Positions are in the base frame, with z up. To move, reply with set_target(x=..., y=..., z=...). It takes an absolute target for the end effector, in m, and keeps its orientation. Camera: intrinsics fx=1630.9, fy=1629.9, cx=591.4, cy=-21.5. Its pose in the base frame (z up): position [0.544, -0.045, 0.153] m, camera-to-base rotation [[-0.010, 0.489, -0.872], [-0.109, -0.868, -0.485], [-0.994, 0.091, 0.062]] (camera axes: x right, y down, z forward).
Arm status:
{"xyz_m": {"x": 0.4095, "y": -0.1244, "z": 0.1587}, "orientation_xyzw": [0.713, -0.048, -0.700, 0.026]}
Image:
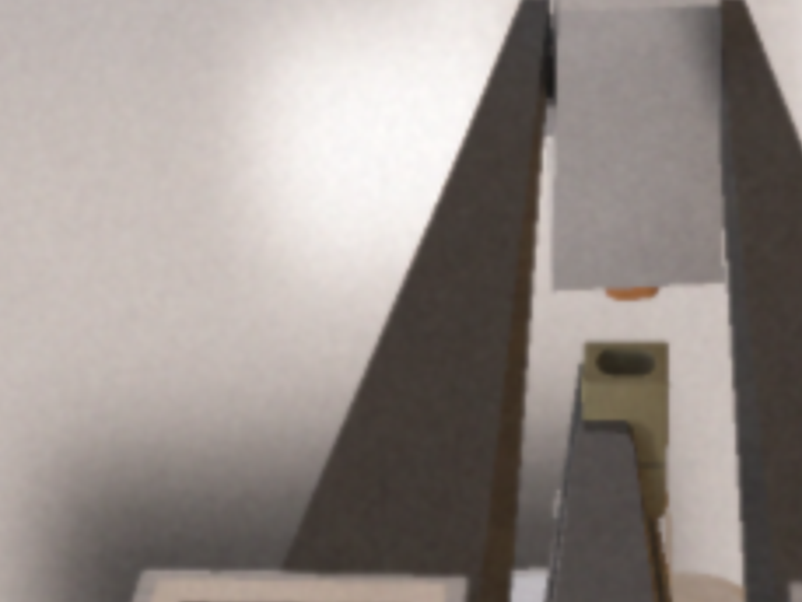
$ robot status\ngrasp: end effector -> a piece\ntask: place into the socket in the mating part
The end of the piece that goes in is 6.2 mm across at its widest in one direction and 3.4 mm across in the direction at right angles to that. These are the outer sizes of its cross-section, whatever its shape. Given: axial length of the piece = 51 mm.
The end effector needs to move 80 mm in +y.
set_target(x=0.4095, y=-0.0444, z=0.1587)
